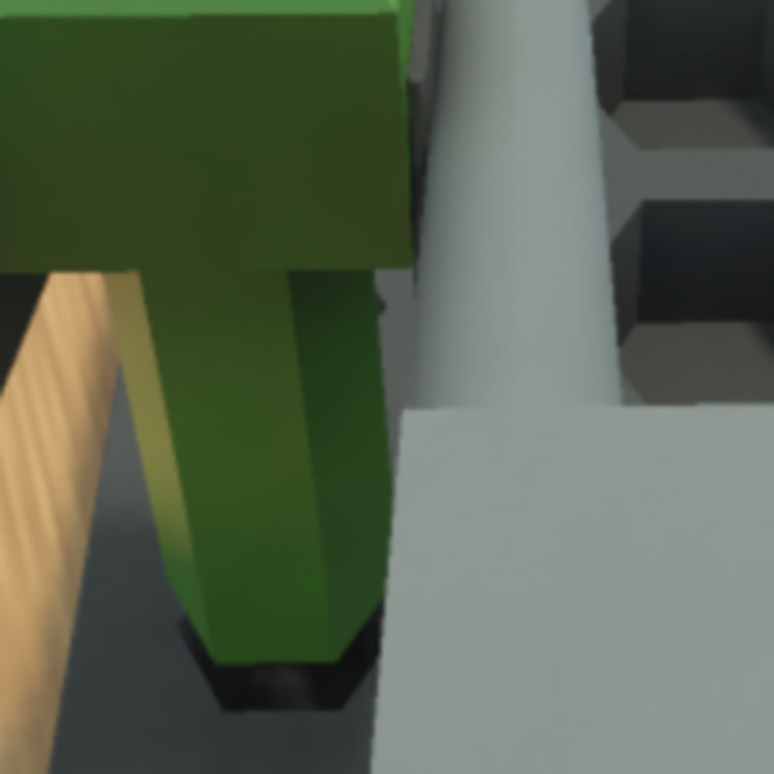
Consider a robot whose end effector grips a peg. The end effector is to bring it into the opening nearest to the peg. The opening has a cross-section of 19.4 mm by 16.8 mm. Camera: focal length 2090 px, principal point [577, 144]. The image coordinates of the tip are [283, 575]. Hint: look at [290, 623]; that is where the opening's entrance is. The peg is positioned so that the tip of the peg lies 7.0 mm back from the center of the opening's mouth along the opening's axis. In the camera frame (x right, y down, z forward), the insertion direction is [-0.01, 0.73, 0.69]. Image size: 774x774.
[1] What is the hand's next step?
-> It's lined up and straight, so push it straight in.
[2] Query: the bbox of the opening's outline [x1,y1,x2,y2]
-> [181, 541, 398, 711]
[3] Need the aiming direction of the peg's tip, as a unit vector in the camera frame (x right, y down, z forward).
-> [-0.01, 0.73, 0.69]
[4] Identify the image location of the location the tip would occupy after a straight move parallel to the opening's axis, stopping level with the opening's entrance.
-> [290, 623]
